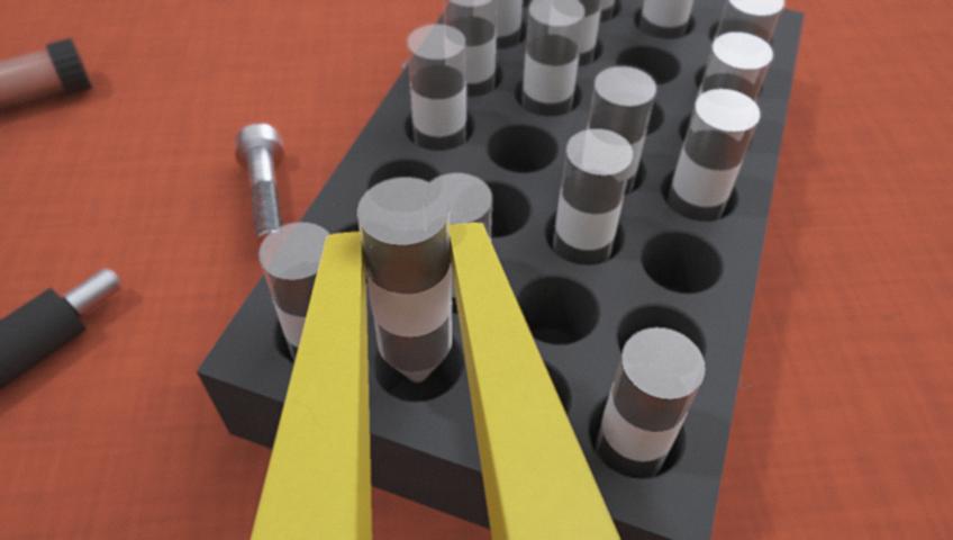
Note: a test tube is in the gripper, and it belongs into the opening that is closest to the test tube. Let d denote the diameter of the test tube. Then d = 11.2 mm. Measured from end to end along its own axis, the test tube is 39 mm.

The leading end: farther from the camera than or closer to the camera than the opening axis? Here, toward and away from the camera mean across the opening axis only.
Closer
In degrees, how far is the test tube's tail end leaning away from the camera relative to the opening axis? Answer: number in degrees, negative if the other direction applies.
+0.5
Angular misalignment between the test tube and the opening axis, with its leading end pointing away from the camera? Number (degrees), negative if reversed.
-0.5
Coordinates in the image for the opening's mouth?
[418, 361]
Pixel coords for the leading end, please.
[417, 374]
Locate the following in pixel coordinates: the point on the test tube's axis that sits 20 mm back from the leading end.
[411, 300]
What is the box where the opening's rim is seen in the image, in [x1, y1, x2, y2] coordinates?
[373, 324, 462, 400]
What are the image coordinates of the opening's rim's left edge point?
[373, 366]
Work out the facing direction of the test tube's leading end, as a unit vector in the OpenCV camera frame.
[-0.02, 0.62, 0.78]
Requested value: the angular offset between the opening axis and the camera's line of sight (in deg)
31.7
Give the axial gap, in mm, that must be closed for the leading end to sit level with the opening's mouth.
3.1 mm
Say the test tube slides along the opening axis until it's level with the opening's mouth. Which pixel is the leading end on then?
[418, 384]
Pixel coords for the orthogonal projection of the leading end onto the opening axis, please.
[417, 351]
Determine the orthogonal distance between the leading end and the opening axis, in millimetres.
4.3
